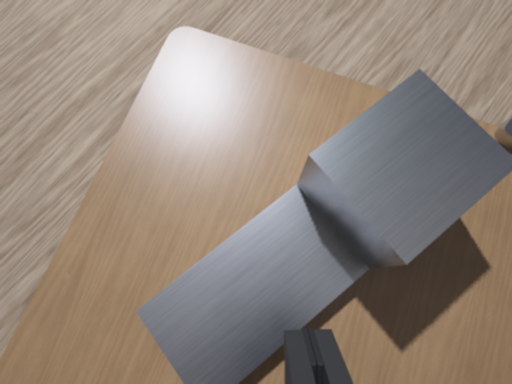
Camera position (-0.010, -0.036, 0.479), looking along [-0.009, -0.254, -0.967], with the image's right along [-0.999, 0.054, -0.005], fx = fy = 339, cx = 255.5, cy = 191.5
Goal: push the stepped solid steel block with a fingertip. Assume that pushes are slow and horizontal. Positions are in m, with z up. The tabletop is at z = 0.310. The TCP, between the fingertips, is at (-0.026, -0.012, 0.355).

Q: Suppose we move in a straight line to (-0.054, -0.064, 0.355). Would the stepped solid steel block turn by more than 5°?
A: No.

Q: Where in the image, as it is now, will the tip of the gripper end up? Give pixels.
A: (368, 197)

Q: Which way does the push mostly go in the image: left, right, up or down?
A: up

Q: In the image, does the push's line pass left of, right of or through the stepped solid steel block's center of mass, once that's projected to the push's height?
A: Through it
